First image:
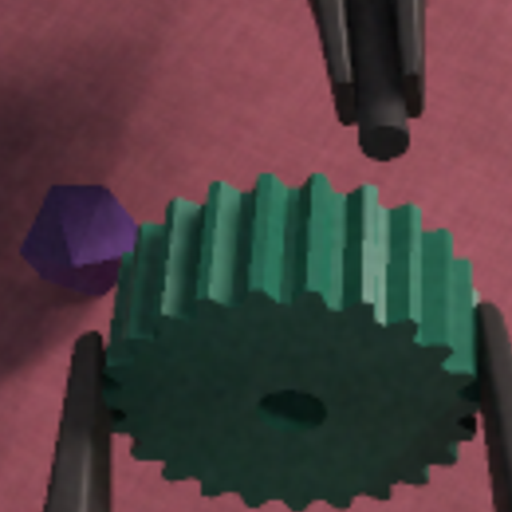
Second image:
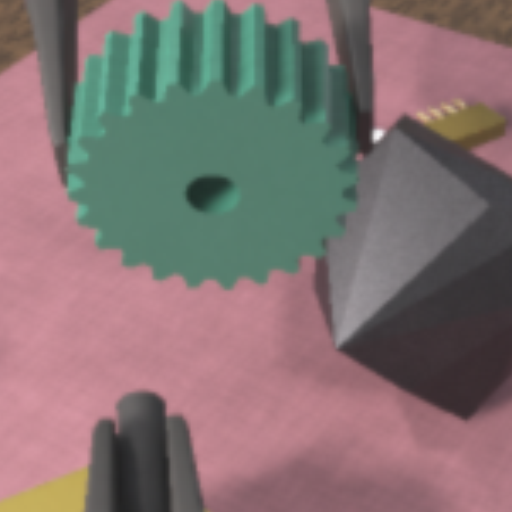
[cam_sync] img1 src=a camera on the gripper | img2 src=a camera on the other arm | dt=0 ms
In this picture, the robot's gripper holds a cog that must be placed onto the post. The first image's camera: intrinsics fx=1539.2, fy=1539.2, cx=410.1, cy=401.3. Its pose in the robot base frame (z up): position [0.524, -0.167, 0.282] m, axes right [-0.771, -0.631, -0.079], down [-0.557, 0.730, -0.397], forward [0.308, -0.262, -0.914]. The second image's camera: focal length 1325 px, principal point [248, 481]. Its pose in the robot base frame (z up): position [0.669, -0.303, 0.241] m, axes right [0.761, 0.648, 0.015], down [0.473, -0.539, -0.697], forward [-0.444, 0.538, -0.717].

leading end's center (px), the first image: [298, 299]
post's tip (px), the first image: [384, 143]
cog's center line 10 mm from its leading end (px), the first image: [293, 383]
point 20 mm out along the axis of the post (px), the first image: [401, 290]
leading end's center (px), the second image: [212, 194]
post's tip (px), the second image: [141, 406]
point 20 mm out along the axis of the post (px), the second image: [134, 270]
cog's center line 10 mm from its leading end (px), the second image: [214, 132]
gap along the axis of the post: 24.8 mm
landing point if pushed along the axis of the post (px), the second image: [228, 361]
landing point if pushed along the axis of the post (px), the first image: [286, 109]

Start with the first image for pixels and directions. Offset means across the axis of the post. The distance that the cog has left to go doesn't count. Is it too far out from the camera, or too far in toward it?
Too far in toward the camera, 6.3 mm.

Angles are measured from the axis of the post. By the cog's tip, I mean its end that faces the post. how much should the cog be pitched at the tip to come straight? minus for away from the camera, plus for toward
+2°

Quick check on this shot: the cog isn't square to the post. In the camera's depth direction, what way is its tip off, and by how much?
Away from the camera, 2°

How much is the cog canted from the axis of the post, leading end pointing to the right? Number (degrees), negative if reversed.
6

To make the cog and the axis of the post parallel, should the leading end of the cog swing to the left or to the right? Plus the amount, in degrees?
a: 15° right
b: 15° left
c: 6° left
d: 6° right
c

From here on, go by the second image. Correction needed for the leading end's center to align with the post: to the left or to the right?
left

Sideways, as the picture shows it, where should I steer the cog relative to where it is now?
Further left

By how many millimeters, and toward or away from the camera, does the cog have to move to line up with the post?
6.6 mm away from the camera.
